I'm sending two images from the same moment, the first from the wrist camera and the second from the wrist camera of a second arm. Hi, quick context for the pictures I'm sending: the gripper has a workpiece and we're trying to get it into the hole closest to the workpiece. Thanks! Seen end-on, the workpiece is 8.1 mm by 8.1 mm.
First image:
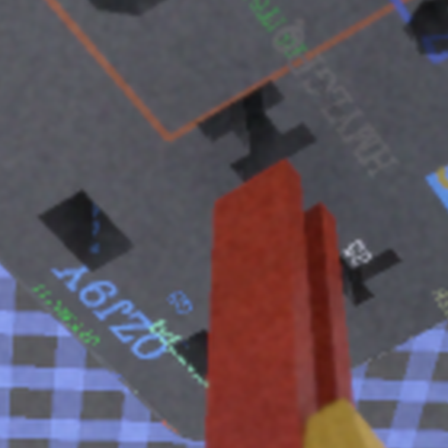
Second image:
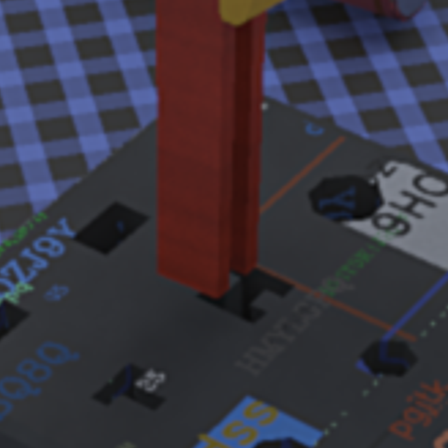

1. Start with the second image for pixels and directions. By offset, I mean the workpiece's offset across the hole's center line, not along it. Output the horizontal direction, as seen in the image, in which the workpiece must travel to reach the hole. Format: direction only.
right
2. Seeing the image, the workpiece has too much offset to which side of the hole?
The left
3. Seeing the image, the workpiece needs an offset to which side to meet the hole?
The right
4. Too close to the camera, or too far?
Too close.
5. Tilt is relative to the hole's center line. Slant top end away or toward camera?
toward
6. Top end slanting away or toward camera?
away
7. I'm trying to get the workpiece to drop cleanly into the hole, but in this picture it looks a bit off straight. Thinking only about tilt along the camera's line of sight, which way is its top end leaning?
Away from the camera
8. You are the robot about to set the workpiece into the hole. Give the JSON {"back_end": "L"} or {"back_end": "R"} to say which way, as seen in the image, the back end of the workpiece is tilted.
{"back_end": "R"}
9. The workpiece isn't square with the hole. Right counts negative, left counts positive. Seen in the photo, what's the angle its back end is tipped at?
-2°
